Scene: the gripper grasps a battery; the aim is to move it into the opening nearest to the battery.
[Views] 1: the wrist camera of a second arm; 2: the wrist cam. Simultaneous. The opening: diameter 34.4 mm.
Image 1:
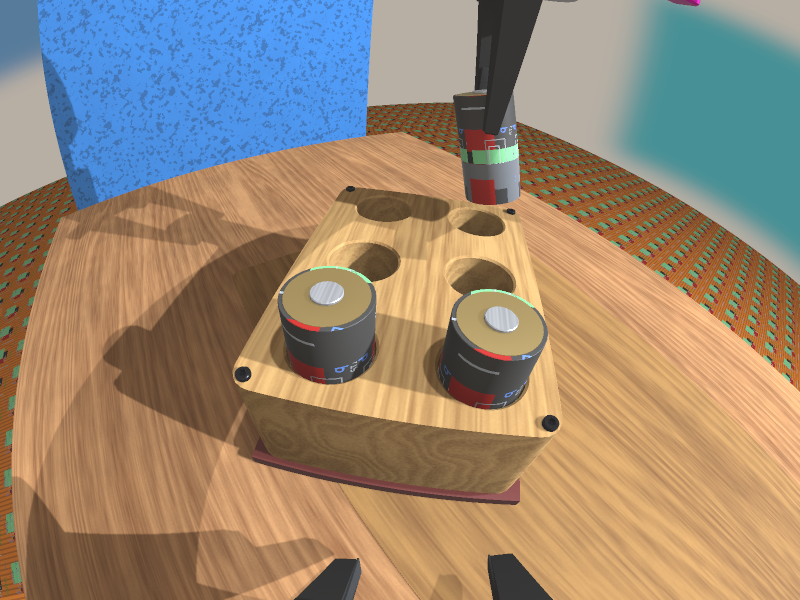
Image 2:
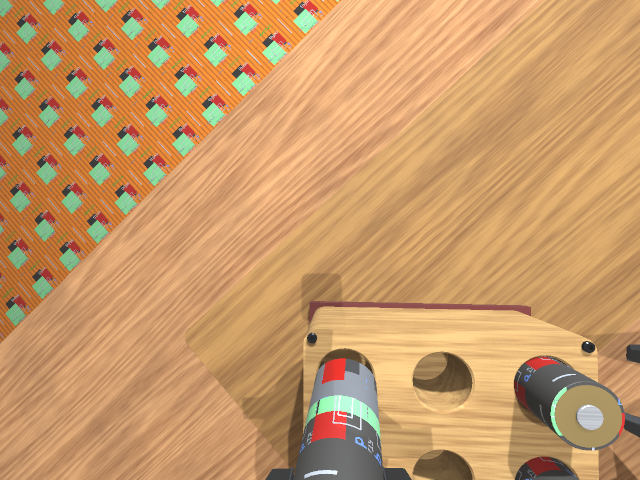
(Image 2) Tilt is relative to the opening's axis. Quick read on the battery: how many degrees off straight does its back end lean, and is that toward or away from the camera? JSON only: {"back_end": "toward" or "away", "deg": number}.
{"back_end": "away", "deg": 14.9}
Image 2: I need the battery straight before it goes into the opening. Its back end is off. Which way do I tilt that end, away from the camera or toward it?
Toward the camera.
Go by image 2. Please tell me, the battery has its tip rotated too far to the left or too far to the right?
Too far to the right.
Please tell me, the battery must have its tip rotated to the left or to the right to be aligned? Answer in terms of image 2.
To the left.
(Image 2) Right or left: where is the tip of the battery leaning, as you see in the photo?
right
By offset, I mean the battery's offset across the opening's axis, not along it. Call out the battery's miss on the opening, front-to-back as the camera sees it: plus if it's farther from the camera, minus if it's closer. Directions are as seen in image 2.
-6.4 mm
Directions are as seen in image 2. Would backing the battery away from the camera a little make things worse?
No
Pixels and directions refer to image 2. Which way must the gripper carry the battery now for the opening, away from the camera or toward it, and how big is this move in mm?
Away from the camera, 6.4 mm.
